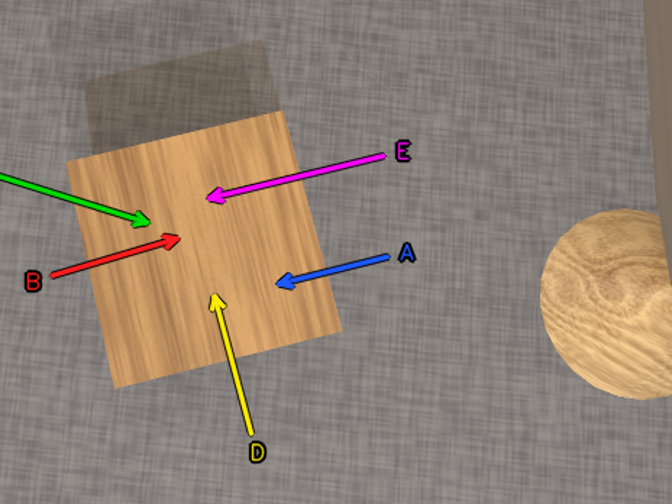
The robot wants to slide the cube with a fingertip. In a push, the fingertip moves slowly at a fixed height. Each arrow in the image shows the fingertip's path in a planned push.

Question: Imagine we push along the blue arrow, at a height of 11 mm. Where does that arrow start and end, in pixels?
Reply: From (387, 256) to (279, 283)

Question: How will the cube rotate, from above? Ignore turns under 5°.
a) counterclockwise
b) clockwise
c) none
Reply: b
